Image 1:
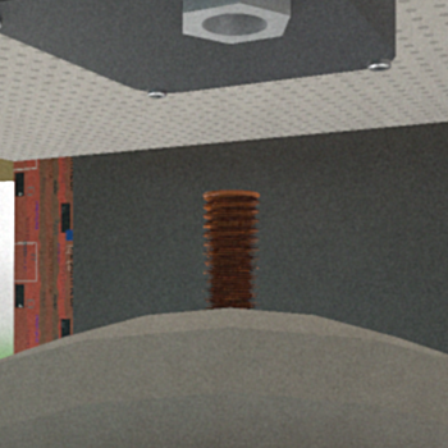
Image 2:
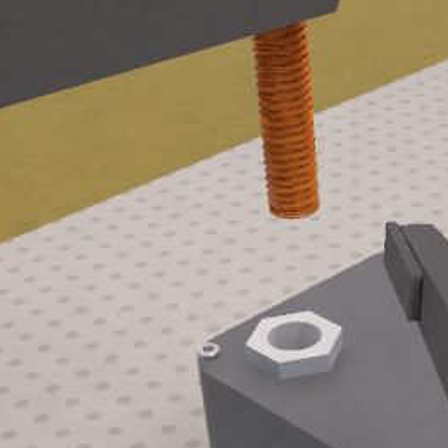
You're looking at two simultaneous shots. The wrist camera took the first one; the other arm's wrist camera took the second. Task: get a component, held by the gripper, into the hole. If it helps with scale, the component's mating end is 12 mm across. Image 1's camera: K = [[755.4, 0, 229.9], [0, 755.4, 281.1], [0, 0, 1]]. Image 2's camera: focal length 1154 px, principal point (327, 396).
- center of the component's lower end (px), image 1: (231, 193)
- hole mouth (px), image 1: (234, 25)
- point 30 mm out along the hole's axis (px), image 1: (234, 173)
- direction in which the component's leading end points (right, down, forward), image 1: [0.00, -1.00, 0.00]
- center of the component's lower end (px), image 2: (294, 208)
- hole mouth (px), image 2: (294, 336)
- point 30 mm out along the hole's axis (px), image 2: (284, 224)
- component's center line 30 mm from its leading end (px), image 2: (283, 79)
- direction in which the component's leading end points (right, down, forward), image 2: [0.06, 0.82, 0.57]
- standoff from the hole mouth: 33.8 mm
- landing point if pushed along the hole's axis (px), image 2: (304, 335)
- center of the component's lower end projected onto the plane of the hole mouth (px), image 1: (231, 28)

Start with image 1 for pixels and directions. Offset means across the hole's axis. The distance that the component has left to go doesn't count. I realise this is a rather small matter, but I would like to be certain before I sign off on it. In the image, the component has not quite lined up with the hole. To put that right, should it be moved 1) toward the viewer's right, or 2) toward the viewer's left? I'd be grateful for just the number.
1

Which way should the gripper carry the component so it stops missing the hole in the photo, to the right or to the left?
It should carry it to the right.

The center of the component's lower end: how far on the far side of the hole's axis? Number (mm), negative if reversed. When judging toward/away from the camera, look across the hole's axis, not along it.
2.4

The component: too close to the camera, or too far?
Too far
